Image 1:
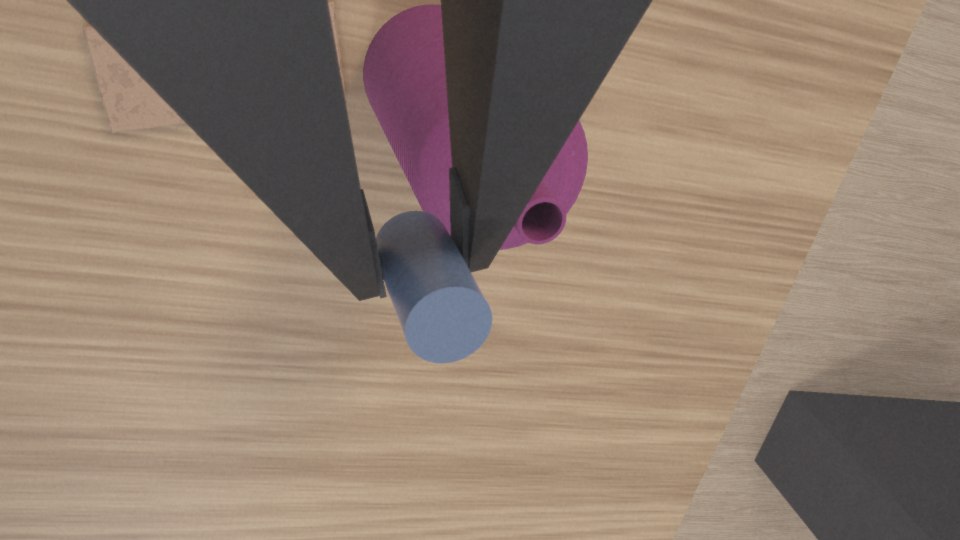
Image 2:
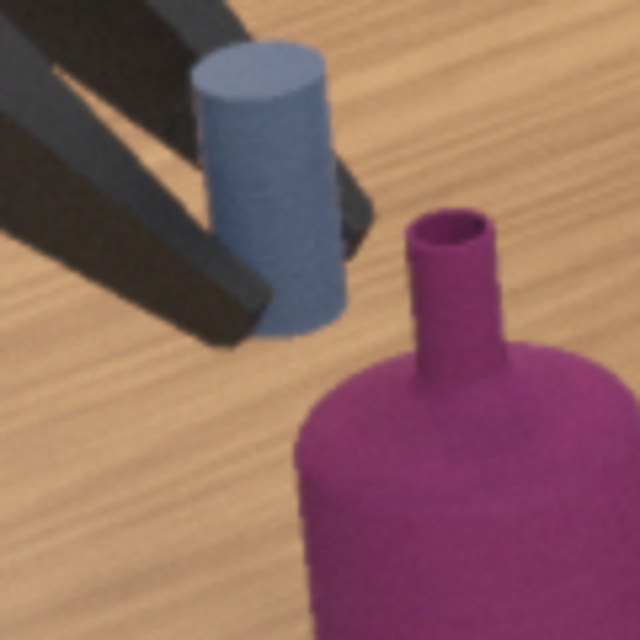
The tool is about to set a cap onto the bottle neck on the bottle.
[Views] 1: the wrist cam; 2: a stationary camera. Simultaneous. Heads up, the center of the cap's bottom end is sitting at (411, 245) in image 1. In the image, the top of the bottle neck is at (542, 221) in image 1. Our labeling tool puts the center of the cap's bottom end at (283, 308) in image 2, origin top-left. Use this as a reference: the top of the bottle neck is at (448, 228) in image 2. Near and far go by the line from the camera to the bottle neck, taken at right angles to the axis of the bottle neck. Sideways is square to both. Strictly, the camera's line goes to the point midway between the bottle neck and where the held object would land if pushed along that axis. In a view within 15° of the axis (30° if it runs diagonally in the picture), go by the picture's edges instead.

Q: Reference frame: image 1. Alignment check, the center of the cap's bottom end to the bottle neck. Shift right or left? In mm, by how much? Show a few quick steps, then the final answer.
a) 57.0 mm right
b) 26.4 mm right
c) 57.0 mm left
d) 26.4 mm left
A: Leading end at (411, 245), bottle neck at (542, 221)
Gap along the axis ≈ 2.4 mm
Pushed straight on, it lands at (409, 239)
Its miss has a component of 123.4 px left
Scale that way ≈ 4.68 px/mm
Offset = 123.4 / 4.68 = 26.4 mm
Final answer: b
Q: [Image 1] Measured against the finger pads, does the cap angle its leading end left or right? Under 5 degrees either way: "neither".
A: neither
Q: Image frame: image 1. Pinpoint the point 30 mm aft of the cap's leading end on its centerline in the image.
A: (446, 320)
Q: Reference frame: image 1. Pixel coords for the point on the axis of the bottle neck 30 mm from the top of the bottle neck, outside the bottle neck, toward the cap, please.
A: (594, 290)
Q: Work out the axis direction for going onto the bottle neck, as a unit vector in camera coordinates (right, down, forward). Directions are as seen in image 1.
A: [-0.26, -0.48, 0.84]
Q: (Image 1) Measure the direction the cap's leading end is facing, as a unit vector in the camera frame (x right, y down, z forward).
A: [-0.27, -0.47, 0.84]
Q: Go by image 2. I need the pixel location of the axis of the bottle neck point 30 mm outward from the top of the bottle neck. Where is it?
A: (427, 10)
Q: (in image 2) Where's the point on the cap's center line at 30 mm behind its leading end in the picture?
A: (260, 83)
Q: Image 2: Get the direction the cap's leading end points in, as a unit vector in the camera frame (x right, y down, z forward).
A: [0.07, 0.93, 0.36]
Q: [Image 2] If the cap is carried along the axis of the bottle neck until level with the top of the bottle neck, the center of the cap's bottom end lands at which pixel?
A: (285, 326)
